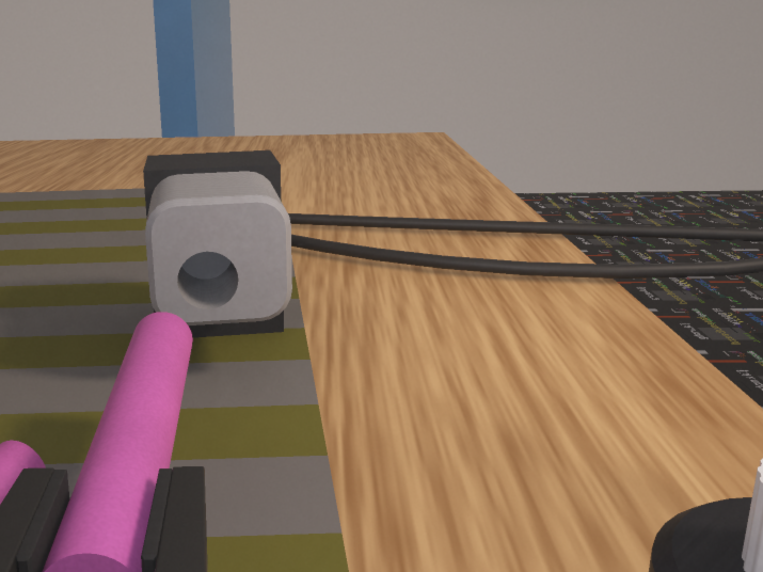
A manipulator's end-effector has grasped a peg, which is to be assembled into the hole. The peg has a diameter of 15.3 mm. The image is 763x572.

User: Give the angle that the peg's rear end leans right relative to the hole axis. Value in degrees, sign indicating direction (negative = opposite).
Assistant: -5
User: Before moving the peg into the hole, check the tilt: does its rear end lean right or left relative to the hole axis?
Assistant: left
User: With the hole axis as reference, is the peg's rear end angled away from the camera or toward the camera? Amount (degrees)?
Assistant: 0°
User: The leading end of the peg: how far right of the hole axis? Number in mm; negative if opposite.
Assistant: -12.4
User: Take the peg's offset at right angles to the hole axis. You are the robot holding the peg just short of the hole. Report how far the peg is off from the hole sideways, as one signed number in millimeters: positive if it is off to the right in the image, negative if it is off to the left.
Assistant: -12.4 mm
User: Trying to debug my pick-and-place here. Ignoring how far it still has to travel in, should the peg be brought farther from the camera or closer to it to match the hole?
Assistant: Closer
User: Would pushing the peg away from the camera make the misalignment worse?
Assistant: Yes
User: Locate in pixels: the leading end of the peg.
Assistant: [162, 339]
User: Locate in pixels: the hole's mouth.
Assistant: [207, 280]
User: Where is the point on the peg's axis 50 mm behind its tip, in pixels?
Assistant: [134, 441]
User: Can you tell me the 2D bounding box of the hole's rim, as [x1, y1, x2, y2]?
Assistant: [177, 251, 238, 309]
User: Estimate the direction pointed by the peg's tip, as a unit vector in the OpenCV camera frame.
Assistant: [-0.01, -0.29, 0.96]
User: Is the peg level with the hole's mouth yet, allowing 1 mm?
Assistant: no
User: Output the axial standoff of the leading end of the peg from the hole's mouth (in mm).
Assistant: 25.5 mm
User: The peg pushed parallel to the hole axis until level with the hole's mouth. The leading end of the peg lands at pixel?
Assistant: [165, 305]
